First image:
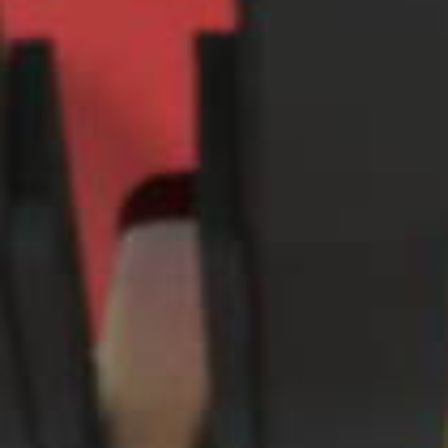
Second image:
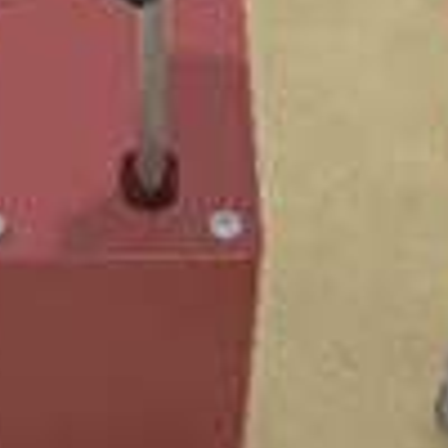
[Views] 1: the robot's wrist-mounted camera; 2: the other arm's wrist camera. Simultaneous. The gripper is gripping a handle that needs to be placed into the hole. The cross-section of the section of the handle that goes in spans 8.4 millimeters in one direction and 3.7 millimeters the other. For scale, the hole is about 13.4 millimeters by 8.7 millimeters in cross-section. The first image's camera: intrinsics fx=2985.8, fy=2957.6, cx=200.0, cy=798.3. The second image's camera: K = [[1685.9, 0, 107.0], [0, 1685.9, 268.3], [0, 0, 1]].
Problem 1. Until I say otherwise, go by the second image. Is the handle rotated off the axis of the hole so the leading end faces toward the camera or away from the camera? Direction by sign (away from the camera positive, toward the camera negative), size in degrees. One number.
0
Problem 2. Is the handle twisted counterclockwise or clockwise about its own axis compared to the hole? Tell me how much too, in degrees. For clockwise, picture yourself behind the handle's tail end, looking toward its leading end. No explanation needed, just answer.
0 deg
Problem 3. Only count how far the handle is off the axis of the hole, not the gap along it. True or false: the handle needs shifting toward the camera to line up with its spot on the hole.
False
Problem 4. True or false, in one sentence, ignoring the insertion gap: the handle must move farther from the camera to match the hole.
True, it must move farther from the camera.
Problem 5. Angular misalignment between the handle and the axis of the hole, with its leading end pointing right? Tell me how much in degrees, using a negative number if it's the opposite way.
0
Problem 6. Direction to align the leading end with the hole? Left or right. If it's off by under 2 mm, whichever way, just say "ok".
ok
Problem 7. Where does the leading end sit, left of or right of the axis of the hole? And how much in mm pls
0.1 mm right
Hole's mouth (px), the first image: (206, 227)
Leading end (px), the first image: (179, 236)
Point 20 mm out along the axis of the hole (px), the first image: (202, 297)
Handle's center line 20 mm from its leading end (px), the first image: (171, 307)
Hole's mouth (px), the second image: (149, 178)
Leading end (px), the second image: (150, 177)
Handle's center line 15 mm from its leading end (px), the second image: (151, 100)
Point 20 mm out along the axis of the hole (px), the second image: (151, 75)
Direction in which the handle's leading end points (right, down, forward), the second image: [0.01, 0.66, 0.75]
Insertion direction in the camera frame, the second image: [0.01, 0.66, 0.75]
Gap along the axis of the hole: 2.3 mm
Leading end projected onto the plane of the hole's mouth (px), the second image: (150, 188)
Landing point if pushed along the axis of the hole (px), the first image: (179, 229)
